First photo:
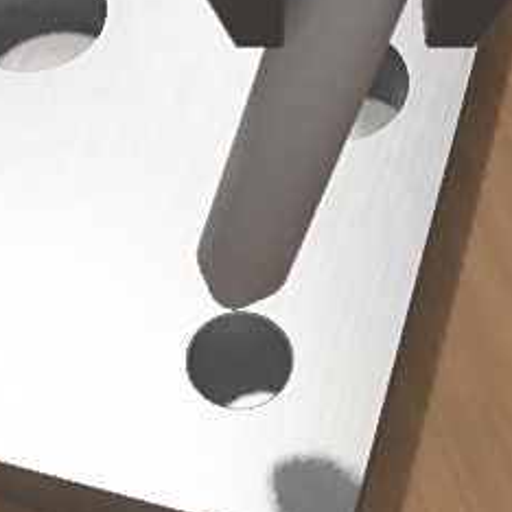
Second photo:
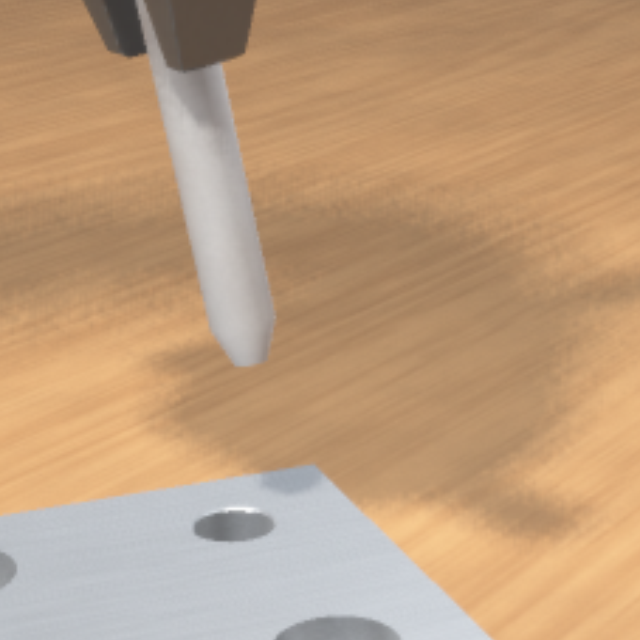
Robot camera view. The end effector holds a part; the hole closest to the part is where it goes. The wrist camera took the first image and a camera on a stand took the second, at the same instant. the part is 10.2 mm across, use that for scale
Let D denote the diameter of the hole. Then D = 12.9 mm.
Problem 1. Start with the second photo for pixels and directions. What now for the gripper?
Tilt the part's tail end 9° to the right and 10° nearer to the camera, pivoting on its tip. Move the part 4.1 mm to the left and 2.6 mm nearer to the camera. Then push it straight in.

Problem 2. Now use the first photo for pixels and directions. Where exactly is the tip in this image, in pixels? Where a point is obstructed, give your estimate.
[231, 289]

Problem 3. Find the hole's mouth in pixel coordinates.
[239, 359]

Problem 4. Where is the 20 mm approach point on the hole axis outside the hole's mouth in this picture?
[234, 277]

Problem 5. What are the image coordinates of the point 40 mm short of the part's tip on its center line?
[321, 55]

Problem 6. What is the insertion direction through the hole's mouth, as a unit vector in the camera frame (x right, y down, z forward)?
[0.00, 0.61, 0.79]

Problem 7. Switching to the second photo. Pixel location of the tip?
[251, 362]

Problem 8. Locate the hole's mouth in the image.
[233, 524]

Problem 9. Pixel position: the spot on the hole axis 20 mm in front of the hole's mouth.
[226, 404]

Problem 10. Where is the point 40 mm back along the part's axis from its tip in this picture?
[193, 97]

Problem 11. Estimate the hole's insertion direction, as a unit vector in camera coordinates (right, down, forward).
[0.00, 0.90, 0.44]

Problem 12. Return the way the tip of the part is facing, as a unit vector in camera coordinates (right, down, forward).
[0.18, 0.94, 0.30]

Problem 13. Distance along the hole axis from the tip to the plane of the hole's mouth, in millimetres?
25.7 mm

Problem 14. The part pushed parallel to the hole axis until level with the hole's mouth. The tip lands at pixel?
[259, 516]

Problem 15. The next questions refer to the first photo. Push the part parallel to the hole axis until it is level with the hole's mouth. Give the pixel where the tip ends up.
[238, 395]
